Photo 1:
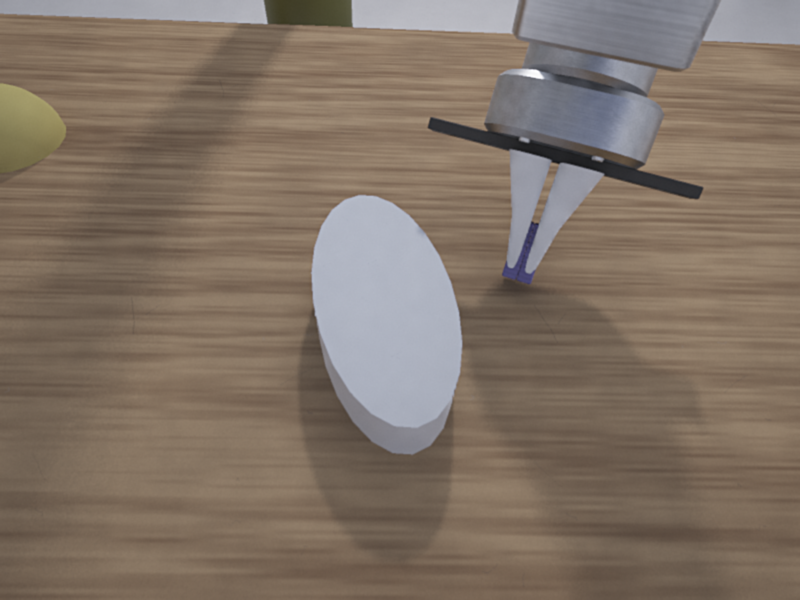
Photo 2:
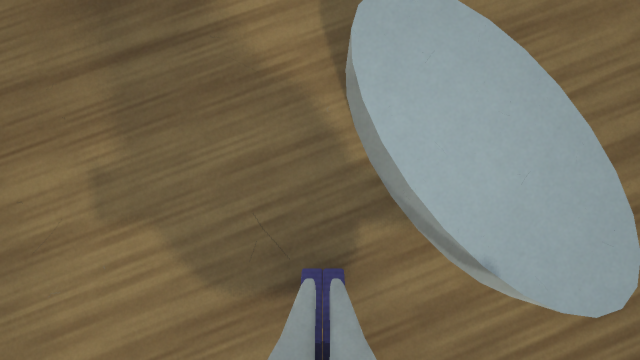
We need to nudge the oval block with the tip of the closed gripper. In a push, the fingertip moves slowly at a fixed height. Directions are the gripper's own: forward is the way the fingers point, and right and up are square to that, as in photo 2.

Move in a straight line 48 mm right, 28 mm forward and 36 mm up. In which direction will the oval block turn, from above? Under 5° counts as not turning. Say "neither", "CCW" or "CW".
neither

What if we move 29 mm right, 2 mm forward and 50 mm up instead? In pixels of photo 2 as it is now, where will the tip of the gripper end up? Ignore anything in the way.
(415, 161)

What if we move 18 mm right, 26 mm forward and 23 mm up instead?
(365, 198)

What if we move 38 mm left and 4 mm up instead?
(222, 274)
